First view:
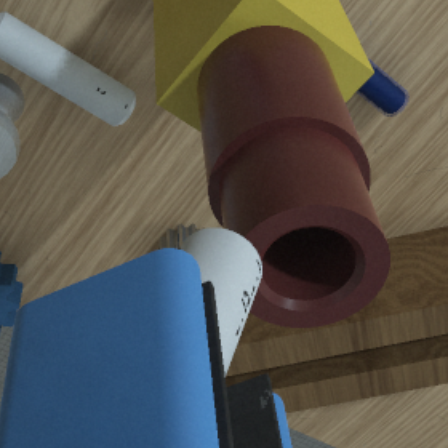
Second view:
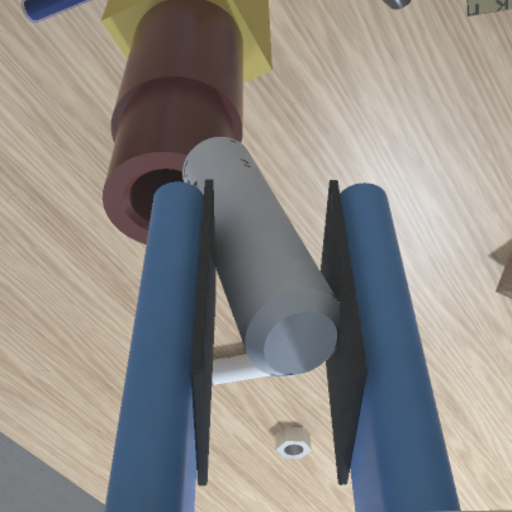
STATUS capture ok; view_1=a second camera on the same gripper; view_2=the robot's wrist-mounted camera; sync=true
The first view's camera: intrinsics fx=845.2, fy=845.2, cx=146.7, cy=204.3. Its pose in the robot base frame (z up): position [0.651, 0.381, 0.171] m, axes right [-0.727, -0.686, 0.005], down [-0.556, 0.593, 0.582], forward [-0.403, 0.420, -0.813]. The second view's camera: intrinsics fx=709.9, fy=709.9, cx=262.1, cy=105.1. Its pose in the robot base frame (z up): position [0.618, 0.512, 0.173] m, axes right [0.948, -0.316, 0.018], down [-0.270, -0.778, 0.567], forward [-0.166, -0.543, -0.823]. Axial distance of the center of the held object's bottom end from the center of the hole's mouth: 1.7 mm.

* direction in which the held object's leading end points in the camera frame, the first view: [0.31, -0.46, 0.83]
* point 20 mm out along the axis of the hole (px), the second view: (157, 279)
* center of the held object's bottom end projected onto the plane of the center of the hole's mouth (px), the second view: (216, 159)

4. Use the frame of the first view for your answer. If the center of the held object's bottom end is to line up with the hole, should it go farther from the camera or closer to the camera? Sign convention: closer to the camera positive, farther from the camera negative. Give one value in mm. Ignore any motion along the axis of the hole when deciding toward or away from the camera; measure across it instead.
-7

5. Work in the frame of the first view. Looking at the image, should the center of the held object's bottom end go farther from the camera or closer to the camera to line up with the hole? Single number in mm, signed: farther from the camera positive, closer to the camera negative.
7
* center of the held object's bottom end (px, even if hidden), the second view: (215, 165)

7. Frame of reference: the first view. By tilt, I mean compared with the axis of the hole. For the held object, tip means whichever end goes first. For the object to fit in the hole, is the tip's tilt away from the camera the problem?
Yes
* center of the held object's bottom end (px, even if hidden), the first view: (222, 258)
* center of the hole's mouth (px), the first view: (309, 270)
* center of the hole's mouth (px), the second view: (167, 202)
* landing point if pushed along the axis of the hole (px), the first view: (221, 252)

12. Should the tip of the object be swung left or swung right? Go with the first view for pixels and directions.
It should be swung left.

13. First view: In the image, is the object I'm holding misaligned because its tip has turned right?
Yes

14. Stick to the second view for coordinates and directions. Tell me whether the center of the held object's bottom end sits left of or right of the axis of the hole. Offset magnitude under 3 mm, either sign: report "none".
right

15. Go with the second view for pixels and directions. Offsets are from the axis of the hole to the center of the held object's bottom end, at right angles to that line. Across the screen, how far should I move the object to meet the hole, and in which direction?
9 mm to the left
